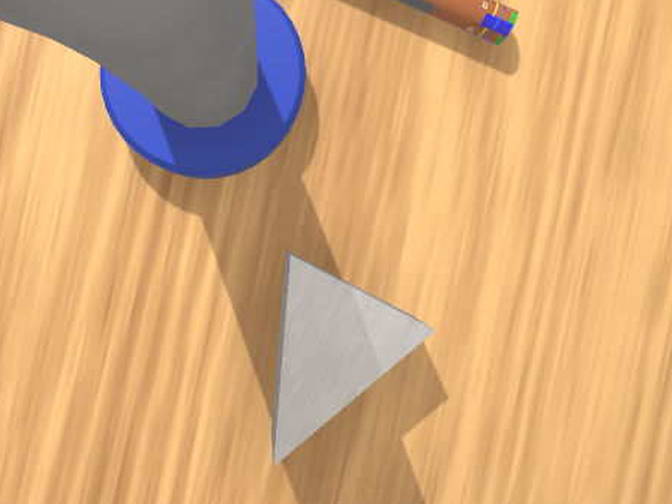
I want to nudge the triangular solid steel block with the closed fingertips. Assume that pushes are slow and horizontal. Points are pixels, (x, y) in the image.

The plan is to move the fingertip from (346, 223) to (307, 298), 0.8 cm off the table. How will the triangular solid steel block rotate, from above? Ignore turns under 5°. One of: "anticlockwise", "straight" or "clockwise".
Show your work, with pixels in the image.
In the image, it goes mostly down.
The center of mass is at (327, 341). Projected to the push's height, it's at (325, 336).
The push's line passes left of the center of mass.
Pushing down, left of the center of mass, turns it counterclockwise.
Answer: anticlockwise
